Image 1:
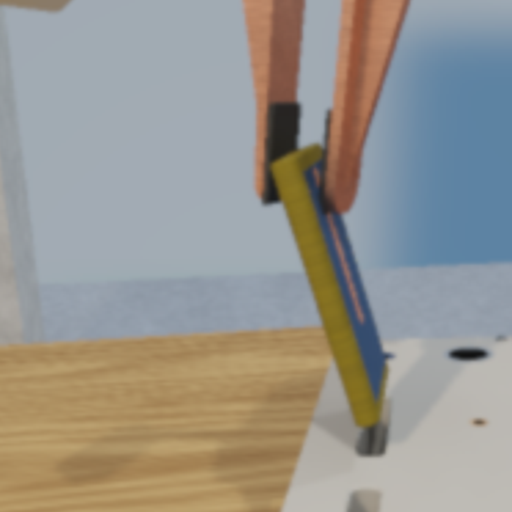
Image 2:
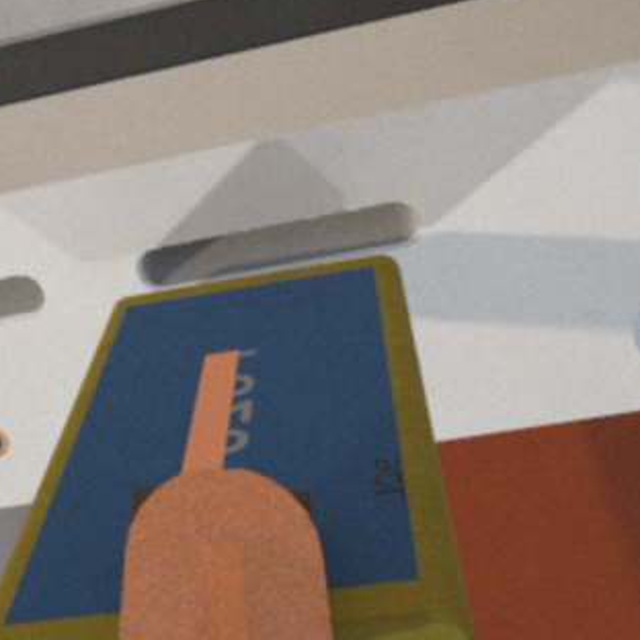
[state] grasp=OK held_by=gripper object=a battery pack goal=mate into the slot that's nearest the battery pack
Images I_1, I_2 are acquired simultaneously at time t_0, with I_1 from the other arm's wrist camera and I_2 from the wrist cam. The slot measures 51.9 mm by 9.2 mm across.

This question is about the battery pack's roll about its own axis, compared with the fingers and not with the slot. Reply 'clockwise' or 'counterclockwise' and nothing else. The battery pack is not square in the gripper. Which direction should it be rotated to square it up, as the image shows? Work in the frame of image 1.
clockwise
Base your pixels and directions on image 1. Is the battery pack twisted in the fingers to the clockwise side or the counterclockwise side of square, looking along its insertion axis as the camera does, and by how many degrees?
the counterclockwise side, 19 degrees
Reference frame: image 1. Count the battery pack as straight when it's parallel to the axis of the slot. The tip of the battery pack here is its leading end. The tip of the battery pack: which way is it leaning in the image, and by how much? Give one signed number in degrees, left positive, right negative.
-14°
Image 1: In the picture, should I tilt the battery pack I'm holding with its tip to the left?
Yes
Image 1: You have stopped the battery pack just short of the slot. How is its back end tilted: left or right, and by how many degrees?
Left, 14°
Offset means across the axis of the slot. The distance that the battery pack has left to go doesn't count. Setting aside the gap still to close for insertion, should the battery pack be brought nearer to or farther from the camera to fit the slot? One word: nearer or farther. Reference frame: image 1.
farther
